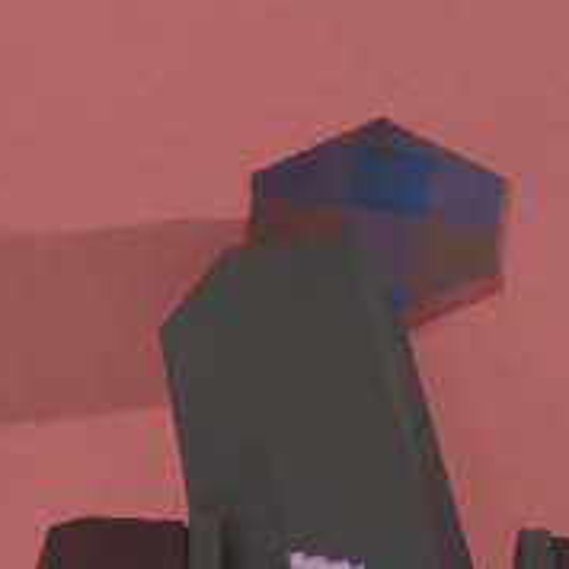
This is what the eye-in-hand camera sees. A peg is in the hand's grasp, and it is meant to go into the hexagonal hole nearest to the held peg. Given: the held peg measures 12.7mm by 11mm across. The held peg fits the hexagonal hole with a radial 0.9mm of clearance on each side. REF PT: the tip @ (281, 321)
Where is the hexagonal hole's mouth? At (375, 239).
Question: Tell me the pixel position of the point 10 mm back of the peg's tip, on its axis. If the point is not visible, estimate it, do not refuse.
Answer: (315, 476)
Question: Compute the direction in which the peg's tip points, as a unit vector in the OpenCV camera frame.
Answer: [-0.14, -0.54, 0.83]
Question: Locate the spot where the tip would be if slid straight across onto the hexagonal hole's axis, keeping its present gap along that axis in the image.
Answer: (376, 254)
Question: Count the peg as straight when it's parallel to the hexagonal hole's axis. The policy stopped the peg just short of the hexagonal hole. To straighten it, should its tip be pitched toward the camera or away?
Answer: Its tip should be pitched away from the camera.
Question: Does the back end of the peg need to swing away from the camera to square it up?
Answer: No
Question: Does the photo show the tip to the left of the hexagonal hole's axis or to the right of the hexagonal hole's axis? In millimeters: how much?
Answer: 5.0 mm left
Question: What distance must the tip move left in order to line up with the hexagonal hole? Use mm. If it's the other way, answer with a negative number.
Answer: -5.0
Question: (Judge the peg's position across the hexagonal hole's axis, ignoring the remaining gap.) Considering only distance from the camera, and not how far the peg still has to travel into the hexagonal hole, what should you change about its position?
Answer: Move it closer to the camera
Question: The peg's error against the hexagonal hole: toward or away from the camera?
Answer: Away
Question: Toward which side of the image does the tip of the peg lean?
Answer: Left
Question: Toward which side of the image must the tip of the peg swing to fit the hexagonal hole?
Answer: Right
